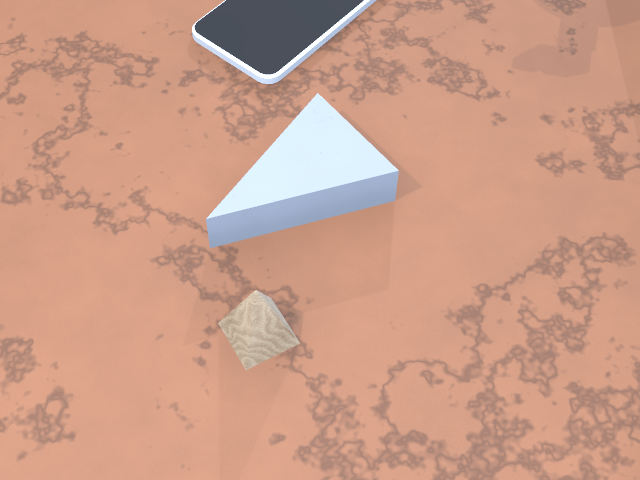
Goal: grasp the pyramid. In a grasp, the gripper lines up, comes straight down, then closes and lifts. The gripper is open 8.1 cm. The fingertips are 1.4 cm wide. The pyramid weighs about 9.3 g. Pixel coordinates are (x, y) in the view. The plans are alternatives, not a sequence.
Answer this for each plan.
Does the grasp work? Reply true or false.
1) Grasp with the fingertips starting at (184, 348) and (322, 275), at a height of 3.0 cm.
true
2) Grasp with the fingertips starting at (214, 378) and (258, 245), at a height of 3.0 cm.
false
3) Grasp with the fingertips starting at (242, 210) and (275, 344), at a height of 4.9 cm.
false
